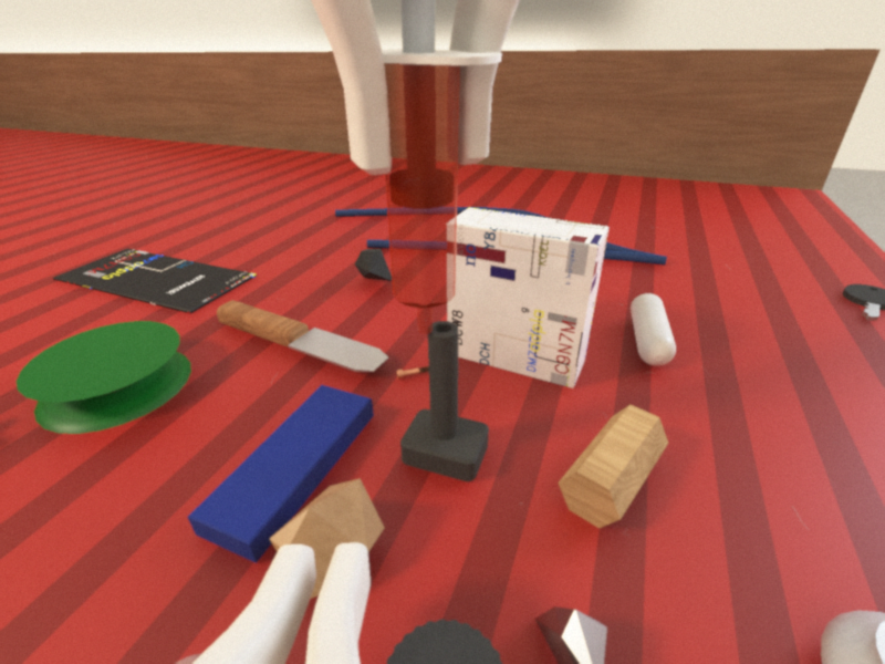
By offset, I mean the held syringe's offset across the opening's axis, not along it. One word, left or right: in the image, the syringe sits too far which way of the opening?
left
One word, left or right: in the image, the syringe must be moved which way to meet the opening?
right
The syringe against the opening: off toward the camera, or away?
toward the camera
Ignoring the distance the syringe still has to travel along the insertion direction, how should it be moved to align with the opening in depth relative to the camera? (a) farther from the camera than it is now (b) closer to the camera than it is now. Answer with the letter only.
a
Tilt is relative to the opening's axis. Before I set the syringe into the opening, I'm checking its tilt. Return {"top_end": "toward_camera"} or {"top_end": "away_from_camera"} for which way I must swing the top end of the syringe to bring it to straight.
{"top_end": "away_from_camera"}
